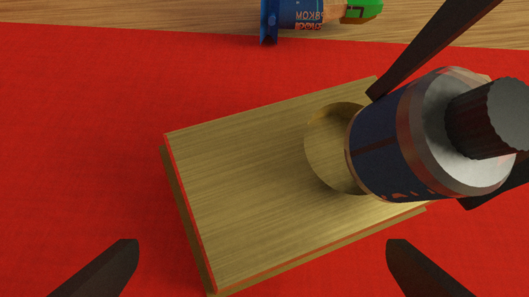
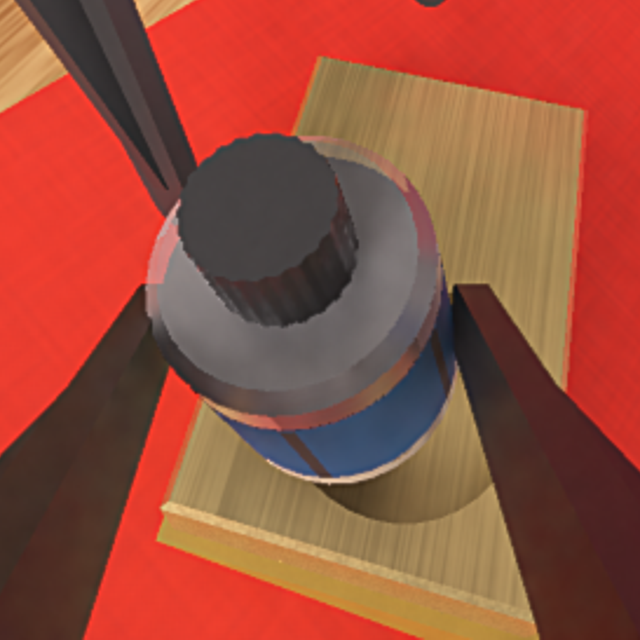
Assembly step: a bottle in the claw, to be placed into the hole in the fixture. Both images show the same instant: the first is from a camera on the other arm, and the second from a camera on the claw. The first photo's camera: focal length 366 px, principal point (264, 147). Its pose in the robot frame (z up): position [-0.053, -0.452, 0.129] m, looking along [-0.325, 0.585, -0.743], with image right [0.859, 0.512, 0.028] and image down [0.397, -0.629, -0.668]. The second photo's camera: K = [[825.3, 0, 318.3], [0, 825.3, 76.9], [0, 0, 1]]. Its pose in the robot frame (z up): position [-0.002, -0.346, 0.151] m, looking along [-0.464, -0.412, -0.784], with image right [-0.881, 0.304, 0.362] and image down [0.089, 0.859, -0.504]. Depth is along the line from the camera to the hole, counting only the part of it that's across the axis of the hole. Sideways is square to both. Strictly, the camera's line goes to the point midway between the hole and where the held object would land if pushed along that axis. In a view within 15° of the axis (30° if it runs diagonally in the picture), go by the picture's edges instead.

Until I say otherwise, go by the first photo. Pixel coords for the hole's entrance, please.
(352, 146)

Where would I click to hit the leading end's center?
(385, 153)

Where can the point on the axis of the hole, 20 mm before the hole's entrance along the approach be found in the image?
(376, 124)

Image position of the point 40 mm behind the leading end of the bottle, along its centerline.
(488, 121)

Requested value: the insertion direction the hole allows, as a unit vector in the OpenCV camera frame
[-0.18, 0.36, 0.91]

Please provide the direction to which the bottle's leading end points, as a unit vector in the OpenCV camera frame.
[-0.31, 0.20, 0.93]

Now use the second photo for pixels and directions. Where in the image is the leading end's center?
(340, 358)

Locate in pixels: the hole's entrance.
(397, 389)

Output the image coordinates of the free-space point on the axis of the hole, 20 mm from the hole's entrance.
(407, 342)

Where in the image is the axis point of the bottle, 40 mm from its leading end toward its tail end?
(273, 233)

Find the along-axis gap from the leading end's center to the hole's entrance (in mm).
13.6 mm

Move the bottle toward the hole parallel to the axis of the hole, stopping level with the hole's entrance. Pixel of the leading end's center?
(339, 388)

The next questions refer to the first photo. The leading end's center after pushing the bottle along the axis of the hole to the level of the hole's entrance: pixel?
(368, 165)

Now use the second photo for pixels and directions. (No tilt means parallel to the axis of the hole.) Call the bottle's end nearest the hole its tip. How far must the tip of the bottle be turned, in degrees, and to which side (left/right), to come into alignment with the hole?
11 degrees, left

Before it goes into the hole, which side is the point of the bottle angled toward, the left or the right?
It's angled toward the right.

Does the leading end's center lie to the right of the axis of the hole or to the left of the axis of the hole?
Left

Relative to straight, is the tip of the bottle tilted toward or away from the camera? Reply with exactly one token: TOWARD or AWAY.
AWAY

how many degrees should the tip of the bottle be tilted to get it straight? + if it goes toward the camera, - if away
+3°

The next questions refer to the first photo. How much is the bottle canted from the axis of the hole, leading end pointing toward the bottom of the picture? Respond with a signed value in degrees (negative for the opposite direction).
-12

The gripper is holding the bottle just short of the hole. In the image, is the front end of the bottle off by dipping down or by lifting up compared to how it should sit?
up
